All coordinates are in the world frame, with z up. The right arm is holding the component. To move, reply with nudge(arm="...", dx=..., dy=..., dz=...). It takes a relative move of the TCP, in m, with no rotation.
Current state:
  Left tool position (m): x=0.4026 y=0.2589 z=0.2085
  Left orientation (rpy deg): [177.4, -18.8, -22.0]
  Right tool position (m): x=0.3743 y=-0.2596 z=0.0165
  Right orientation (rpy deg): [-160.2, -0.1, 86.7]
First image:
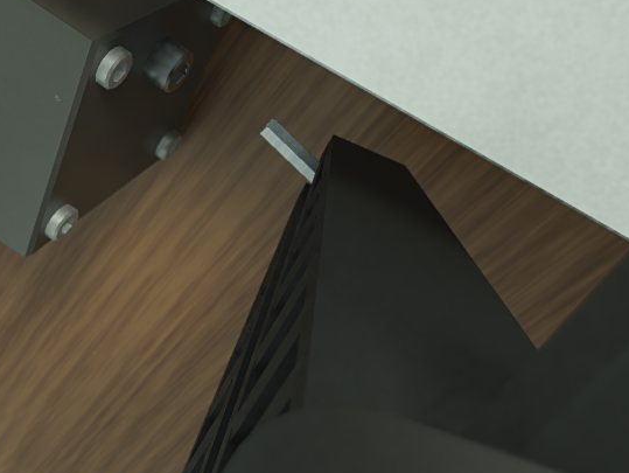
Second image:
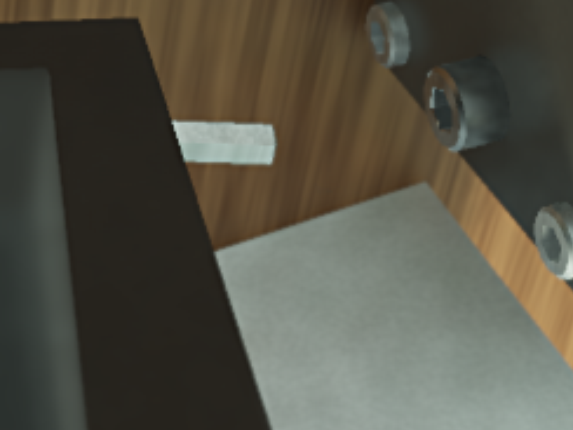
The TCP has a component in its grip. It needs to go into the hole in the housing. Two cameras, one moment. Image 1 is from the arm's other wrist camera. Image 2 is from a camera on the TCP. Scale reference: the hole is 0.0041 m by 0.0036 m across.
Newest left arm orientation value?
[177.4, -18.8, -22.0]

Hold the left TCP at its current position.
nudge(arm="left", dx=0.0000, dy=0.0000, dz=0.0000)
